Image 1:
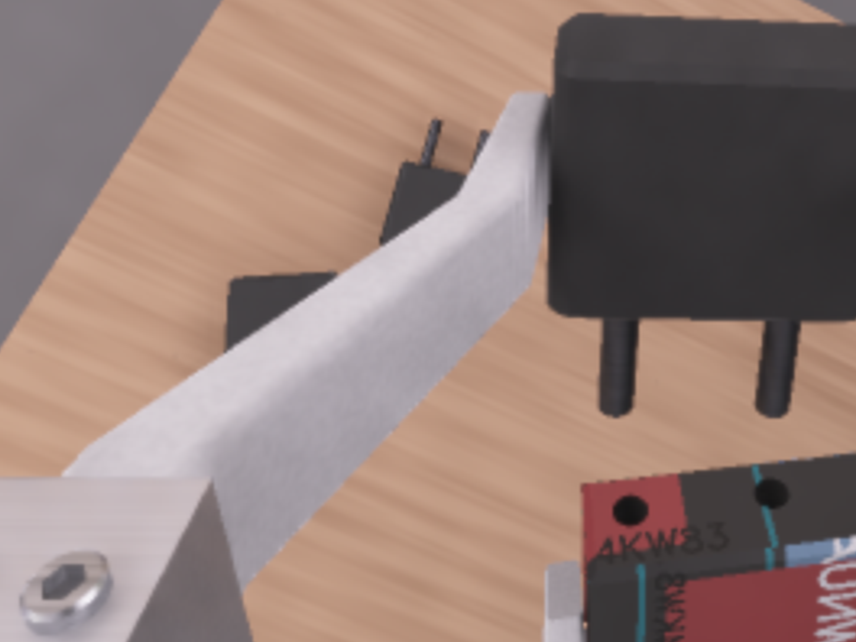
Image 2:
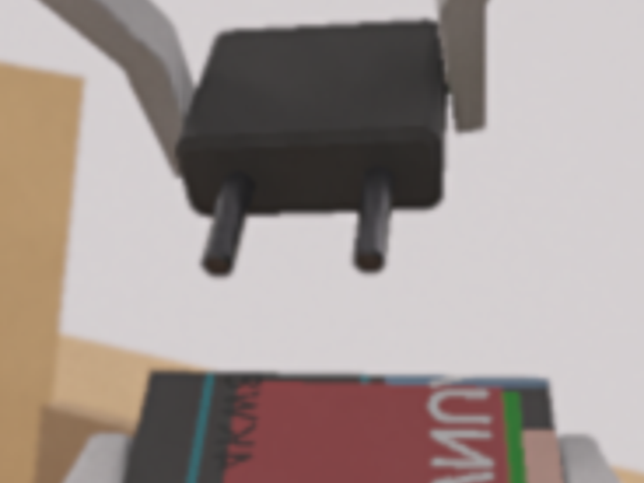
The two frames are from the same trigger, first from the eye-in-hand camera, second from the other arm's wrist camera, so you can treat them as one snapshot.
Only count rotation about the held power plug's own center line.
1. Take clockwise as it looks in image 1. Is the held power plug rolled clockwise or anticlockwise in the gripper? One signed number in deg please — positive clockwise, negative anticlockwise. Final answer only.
-4
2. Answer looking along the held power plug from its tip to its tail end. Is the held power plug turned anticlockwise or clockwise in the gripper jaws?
clockwise
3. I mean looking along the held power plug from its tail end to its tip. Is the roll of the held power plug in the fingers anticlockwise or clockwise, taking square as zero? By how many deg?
anticlockwise, 4°
